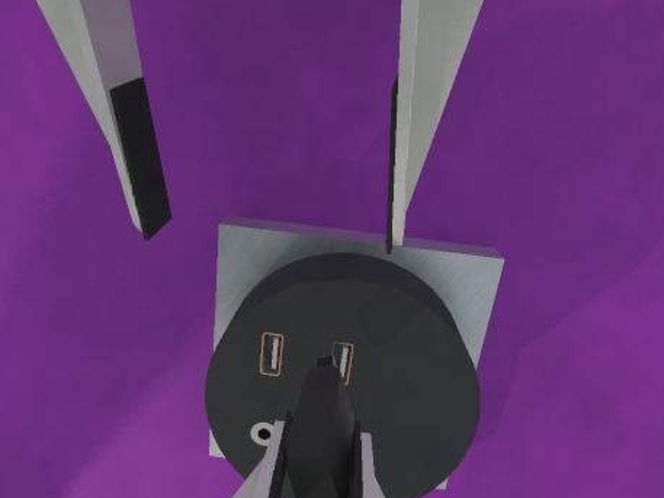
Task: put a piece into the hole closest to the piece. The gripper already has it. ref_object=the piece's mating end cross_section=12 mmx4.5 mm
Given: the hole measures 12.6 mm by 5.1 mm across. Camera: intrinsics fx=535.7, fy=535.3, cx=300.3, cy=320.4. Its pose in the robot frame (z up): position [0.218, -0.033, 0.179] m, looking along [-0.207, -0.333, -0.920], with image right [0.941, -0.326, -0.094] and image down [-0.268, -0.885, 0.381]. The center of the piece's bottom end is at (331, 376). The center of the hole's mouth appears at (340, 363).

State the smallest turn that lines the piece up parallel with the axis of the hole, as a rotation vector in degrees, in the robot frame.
[4, 0, 0]
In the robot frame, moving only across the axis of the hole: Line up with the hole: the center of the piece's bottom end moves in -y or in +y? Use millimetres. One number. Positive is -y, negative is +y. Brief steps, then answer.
Move right ≈ 2.2 mm, along [0.93, -0.36, 0.00]
Move away from the camera ≈ -0.5 mm, along [-0.36, -0.93, 0.00]
y: 2.2 × -0.36 + -0.5 × -0.93 = -0.3 mm
Answer: 0.3
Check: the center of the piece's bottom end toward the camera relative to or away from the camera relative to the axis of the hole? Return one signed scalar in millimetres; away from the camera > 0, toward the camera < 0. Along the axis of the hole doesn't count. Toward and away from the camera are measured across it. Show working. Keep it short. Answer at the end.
Tip at (331, 376), hole at (340, 363)
Gap along the axis ≈ 7.1 mm
Pushed straight in, it lands at (332, 364)
Its miss has a component of 1.5 px away from the camera
Scale that way ≈ 3.1 px/mm
Offset = 1.5 / 3.1 = 0.5 mm
Answer: 0.5
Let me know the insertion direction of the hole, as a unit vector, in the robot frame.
[0.00, 0.00, -1.00]
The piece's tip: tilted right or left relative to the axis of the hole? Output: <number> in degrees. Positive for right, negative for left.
2
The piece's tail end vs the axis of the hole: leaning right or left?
left
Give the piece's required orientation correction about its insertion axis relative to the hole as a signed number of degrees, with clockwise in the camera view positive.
23°
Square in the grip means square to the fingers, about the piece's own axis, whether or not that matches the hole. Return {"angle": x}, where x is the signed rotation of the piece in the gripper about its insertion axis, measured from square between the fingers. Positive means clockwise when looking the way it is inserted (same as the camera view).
{"angle": -23}
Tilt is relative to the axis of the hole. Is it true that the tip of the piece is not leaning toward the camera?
Yes
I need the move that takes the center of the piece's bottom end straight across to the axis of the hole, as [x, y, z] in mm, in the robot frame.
[2.2, -0.3, 0.0]
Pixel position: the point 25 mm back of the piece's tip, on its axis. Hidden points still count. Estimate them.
(324, 420)
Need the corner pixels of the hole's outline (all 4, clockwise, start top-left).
(334, 342), (352, 345), (346, 384), (328, 381)
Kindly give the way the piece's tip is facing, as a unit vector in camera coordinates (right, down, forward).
[0.12, -0.31, 0.94]
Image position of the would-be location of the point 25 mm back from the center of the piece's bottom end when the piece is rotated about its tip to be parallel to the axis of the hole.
(327, 427)
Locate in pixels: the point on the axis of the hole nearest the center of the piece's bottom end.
(339, 375)
